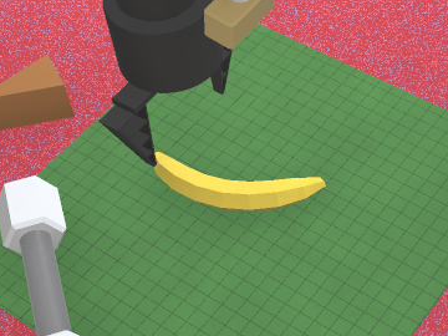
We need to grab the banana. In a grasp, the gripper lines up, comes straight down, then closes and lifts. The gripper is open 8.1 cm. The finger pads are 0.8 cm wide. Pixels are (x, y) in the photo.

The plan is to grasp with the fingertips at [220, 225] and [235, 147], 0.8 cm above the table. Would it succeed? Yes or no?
Yes
